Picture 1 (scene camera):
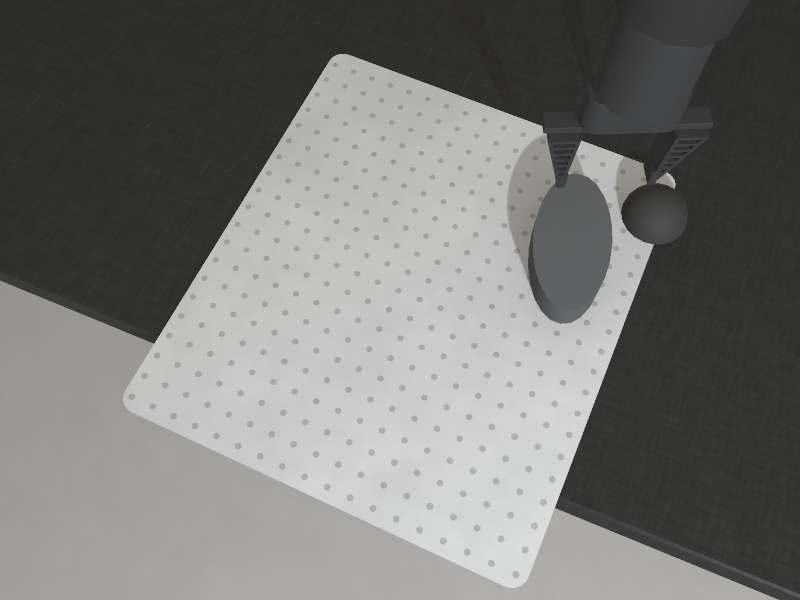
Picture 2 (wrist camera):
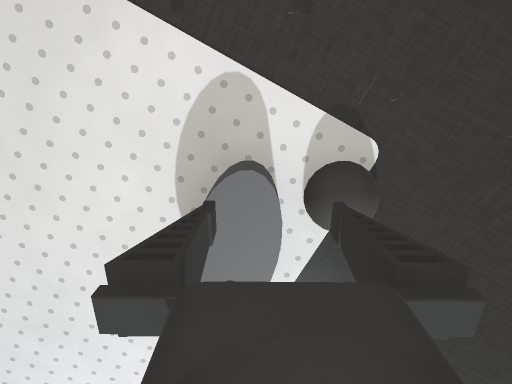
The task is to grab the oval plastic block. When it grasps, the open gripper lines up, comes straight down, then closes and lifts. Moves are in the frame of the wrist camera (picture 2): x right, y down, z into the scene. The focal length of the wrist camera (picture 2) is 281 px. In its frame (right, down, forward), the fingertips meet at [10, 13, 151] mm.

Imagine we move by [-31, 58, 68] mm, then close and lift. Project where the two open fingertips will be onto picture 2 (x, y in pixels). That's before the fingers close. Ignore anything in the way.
[188, 283] and [268, 284]

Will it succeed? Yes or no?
Yes
